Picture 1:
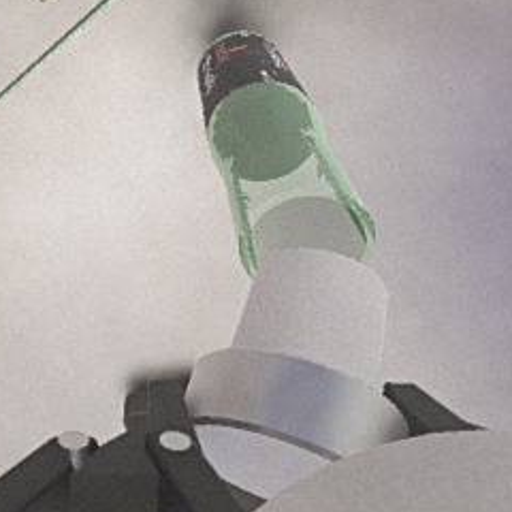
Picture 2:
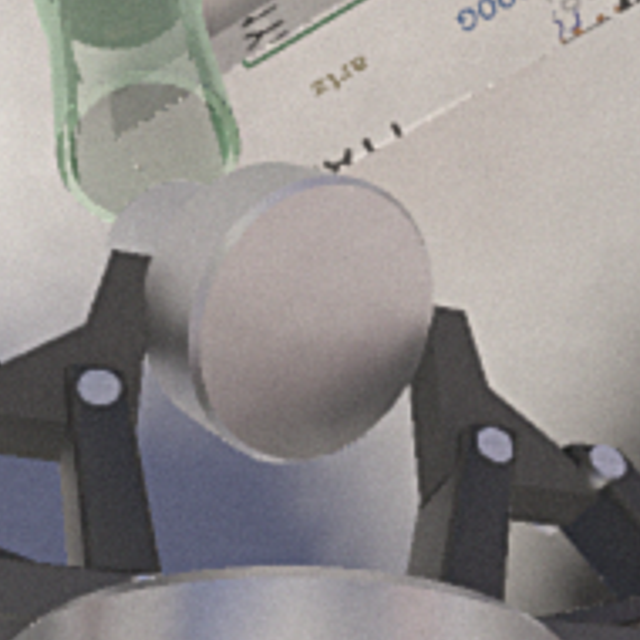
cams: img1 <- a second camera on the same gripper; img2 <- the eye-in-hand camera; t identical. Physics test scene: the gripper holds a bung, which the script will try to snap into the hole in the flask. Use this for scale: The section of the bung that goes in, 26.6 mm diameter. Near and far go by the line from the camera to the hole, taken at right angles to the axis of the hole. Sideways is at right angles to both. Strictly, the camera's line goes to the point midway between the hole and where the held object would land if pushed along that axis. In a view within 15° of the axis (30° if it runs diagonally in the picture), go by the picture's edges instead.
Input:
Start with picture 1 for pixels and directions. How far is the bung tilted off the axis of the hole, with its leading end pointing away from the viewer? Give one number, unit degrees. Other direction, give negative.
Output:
-18

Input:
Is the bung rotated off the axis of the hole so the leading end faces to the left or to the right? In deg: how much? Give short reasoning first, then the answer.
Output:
Leading end at x=319, y=284
30 mm back along its center line: x=289, y=420
If it were straight, that would be at x=359, y=388
The difference has a component of 80.3 px to the left
At about 6.07 px/mm, that's 80.3 / 6.07 = 13.2 mm
Its back end leans asin(13.2 / 30) = 26° that way, so its leading end points to the right
Answer: right, 26°

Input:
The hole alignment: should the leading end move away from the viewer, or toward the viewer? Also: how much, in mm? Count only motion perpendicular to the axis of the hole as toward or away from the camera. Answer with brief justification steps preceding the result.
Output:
Picture 1: leading end at x=319, y=284, hole at x=305, y=245
Picture 2: leading end at x=176, y=260, hole at x=150, y=154
Let g be the gap along the axis, d the offset away from picture 1's camera, and s the offset to the right in picture 1
s ≈ -0.2 mm
In picture 1 it looks 8.3 mm out along the axis: 0.54 g + 0.84 d = 8.3
In picture 2 it looks 16.7 mm out along the axis: 0.54 g - 0.84 d + 0.1 s = 16.7
Solving: g = 23.2 mm, d = -5.0 mm
Answer: away, 5.0 mm
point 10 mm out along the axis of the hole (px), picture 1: x=314, y=268
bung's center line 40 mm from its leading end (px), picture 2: x=324, y=326
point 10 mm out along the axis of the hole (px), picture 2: x=156, y=188
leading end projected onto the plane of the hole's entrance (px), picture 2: x=159, y=178
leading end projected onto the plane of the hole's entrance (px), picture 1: x=298, y=229
